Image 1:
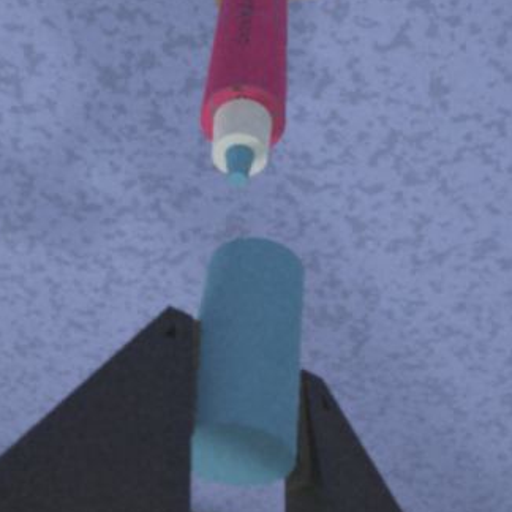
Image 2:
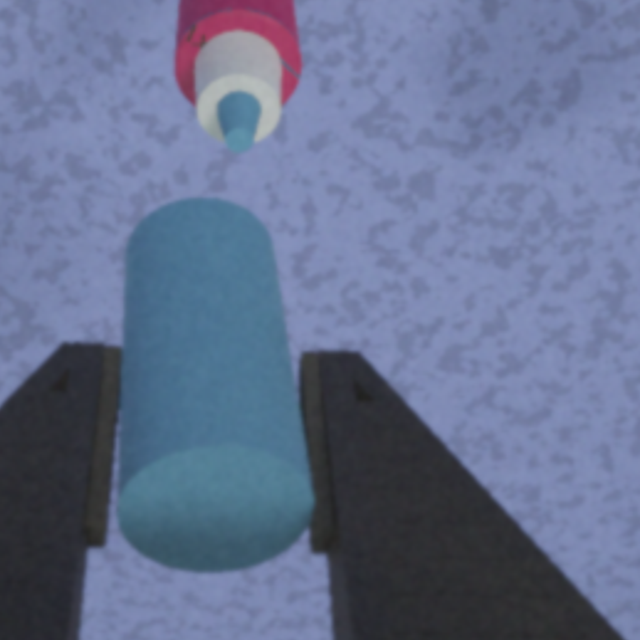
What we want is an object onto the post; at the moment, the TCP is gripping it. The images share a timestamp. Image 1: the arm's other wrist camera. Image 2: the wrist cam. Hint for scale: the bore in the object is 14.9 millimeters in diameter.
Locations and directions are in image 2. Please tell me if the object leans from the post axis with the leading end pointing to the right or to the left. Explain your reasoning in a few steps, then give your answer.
Leading end at (199,255)
30 mm back along its center line: (211,448)
If it were straight, that would be at (193,448)
The difference has a component of 17.7 px to the right
At about 9.9 px/mm, that's 17.7 / 9.9 = 1.8 mm
Its back end leans asin(1.8 / 30) = 3° that way, so its leading end points to the left
Answer: left
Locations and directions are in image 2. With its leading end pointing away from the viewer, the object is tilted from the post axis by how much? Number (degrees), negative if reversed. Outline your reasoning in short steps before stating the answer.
Leading end at (199,255)
30 mm back along its center line: (211,448)
If it were straight, that would be at (193,448)
The difference has a component of 0.2 px toward the viewer
At about 6.68 px/mm, that's 0.2 / 6.68 = 0.0 mm
Its back end leans asin(0.0 / 30) = 0° that way
Answer: 0
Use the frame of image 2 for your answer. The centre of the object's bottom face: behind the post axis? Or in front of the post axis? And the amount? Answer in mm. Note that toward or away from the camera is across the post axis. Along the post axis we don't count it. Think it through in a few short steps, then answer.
Image 2: leading end at (199,255), post at (239,140)
Image 1: leading end at (256,270), post at (237,179)
Let g be the gap along the axis, d the offset away from image 2's camera, and s the offset to the right in image 2
s ≈ -5.3 mm
In image 2 it looks 14.3 mm out along the axis: 0.56 g + 0.83 d + 0.03 s = 14.3
In image 1 it looks 17.2 mm out along the axis: 0.67 g - 0.65 d - 0.36 s = 17.2
Solving: g = 24.0 mm, d = 1.2 mm
Answer: 1.2 mm behind
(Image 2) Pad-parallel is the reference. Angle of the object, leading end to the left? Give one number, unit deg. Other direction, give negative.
3
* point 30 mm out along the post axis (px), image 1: (227,287)
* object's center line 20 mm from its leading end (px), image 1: (245,357)
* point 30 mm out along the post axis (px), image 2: (242,279)
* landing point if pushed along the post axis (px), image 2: (202,147)
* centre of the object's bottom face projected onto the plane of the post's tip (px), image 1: (260,187)
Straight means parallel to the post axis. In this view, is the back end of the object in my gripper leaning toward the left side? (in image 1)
Yes
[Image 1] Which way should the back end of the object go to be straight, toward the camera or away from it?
Away from the camera, by 2°.
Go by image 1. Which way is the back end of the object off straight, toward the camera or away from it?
Toward the camera, by 2°.
